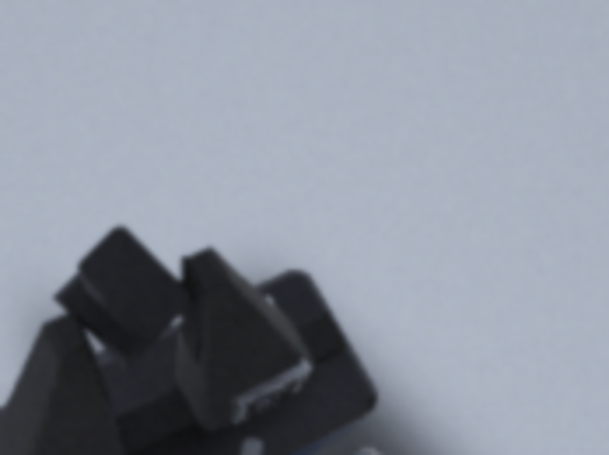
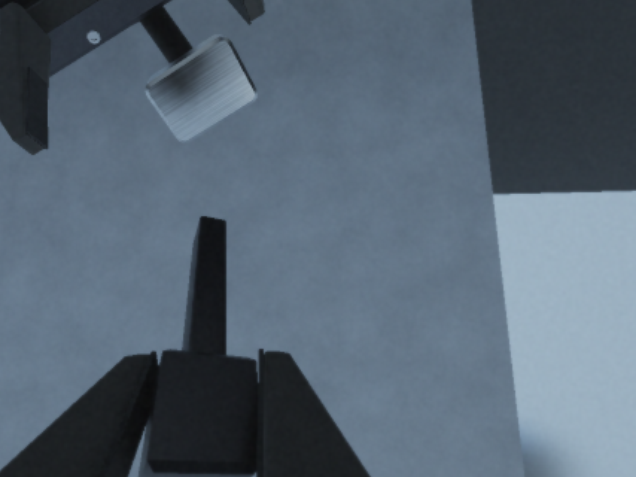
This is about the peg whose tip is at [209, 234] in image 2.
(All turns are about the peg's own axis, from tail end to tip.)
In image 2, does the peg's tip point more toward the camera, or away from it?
away

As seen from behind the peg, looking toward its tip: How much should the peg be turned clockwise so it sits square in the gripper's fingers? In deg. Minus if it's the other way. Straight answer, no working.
-19.5
